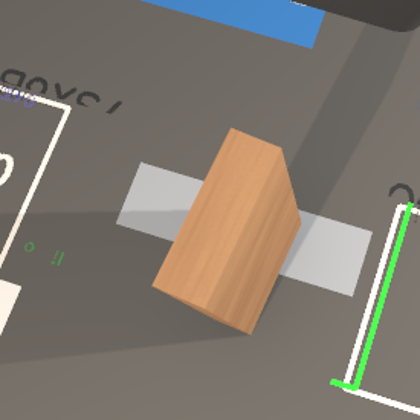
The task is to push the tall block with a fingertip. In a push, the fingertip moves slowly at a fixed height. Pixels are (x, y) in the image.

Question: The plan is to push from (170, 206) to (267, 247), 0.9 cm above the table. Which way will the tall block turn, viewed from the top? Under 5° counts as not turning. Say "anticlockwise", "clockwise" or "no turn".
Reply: clockwise
